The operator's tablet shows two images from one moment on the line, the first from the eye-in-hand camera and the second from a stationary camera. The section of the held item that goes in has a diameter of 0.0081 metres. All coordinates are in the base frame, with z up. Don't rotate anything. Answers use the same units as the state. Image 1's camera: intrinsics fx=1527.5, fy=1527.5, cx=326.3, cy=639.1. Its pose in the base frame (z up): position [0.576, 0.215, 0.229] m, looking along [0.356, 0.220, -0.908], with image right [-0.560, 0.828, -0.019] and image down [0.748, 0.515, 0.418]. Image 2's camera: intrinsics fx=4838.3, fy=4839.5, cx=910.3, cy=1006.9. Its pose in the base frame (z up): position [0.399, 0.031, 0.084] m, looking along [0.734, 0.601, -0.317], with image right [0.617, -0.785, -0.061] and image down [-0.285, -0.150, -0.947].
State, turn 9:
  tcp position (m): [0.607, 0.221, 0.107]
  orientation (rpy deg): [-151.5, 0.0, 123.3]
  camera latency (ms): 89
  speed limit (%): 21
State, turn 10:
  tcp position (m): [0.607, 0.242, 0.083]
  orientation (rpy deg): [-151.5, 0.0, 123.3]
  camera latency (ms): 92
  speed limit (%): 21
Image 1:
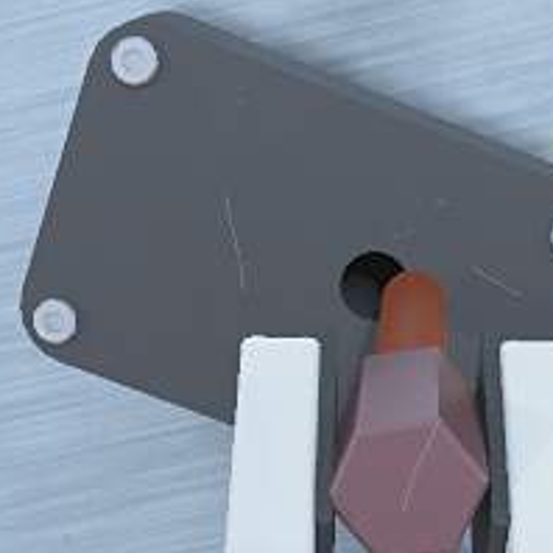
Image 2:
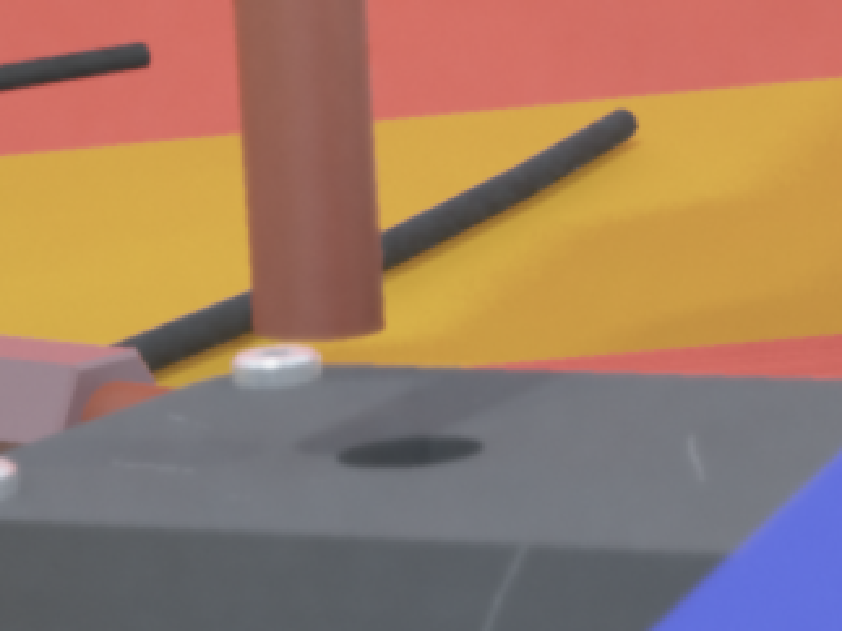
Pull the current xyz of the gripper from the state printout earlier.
[0.607, 0.242, 0.083]
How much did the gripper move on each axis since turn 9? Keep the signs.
[0.000, 0.021, -0.024]
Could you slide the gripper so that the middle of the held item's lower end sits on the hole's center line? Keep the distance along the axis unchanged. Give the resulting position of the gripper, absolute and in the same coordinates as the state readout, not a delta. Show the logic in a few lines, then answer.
Now at [0.607, 0.242, 0.083]
Move by [0.002, -0.004, 0.000]
x: 0.607 + 0.002 = 0.609
y: 0.242 - 0.004 = 0.238
z: 0.083 + 0.000 = 0.083
Final answer: [0.609, 0.238, 0.083]
